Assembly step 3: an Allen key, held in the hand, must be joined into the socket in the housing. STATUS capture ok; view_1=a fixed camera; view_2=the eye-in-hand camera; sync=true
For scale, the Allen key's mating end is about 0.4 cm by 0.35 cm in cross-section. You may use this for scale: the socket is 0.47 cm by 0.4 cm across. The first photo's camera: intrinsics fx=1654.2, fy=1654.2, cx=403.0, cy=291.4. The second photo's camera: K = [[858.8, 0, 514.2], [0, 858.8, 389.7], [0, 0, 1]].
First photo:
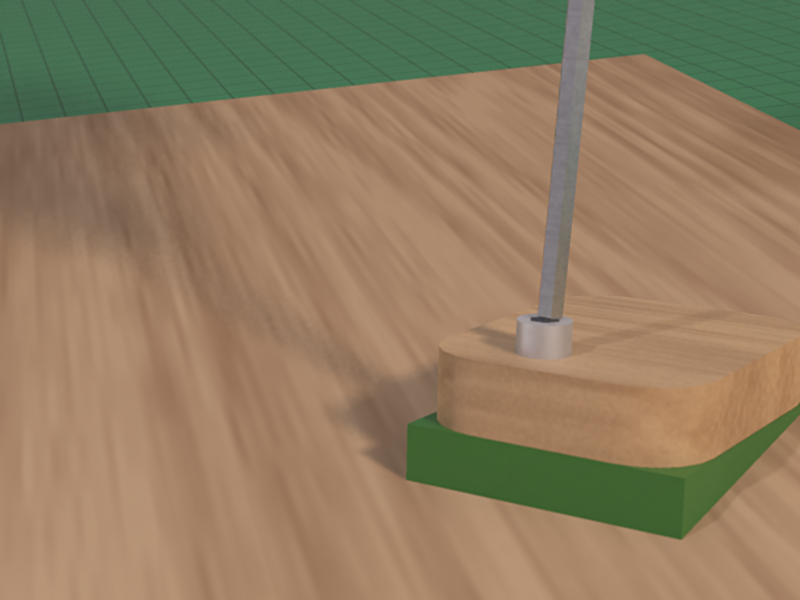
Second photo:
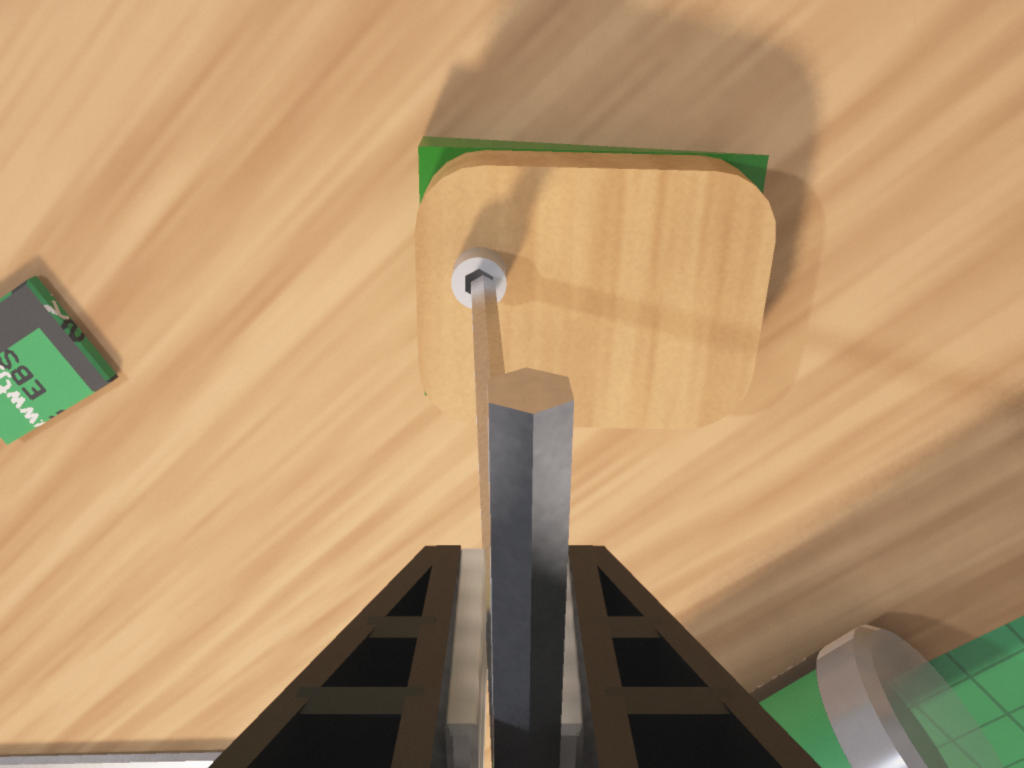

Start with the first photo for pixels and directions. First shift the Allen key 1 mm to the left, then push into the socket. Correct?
Not yet. Swing the Allen key's tail end 3.4 degrees to the left and 2.2 degrees nearer to the camera, pivoting on its leading end. Then make that move, and guide it straight in.
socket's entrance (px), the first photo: (544, 319)
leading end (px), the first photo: (549, 317)
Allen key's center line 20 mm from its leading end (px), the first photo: (563, 176)
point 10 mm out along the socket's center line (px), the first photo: (547, 249)
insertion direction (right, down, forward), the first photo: [-0.02, 0.98, 0.20]
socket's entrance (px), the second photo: (478, 283)
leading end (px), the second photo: (483, 287)
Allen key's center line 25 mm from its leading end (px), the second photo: (489, 366)
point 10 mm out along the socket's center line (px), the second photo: (476, 309)
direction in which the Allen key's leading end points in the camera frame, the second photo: [-0.06, -0.48, 0.87]
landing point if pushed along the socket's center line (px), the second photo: (483, 286)
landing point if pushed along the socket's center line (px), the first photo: (549, 319)
